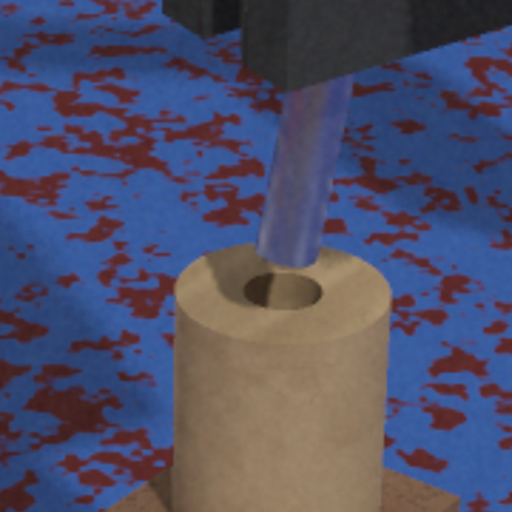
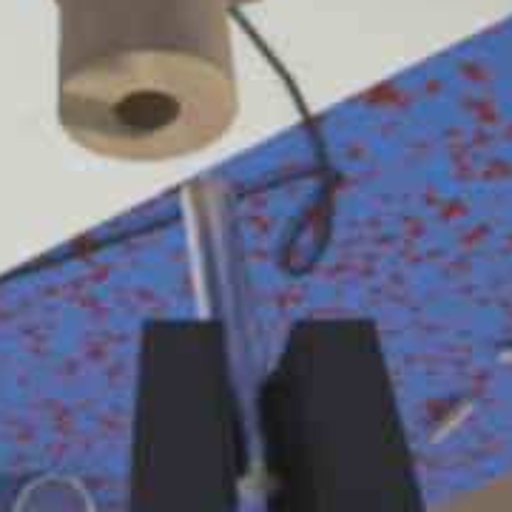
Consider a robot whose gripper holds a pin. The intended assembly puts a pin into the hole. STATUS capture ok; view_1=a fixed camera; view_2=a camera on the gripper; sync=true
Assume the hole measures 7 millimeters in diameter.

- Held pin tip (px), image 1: (284, 260)
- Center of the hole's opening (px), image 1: (283, 291)
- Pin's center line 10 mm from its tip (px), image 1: (306, 153)
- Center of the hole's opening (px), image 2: (147, 110)
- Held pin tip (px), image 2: (206, 188)
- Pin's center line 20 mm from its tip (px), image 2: (235, 355)
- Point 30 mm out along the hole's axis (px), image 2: (160, 387)
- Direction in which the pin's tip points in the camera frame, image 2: [-0.04, -0.65, 0.76]
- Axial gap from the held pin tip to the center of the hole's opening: 0.69 cm
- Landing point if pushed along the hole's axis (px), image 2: (202, 134)
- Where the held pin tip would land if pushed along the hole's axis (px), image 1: (282, 331)
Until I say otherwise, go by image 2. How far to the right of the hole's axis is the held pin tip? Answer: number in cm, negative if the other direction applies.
0.56
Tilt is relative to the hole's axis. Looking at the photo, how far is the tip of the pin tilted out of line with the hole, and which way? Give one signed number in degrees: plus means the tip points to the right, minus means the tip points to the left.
-3°
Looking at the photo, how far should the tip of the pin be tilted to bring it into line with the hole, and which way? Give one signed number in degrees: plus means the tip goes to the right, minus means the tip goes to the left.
3°
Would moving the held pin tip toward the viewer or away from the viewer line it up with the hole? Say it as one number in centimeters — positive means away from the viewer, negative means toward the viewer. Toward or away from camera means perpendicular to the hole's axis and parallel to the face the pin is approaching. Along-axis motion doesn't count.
-0.48
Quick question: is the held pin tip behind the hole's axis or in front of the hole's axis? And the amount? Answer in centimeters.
0.48 cm behind
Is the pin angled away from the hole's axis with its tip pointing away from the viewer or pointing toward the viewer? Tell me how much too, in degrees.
9° away
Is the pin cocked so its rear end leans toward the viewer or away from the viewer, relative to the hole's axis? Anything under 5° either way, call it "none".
Toward
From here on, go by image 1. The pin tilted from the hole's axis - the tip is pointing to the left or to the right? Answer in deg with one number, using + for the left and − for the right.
9
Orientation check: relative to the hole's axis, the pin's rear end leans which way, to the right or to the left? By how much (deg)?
9° right
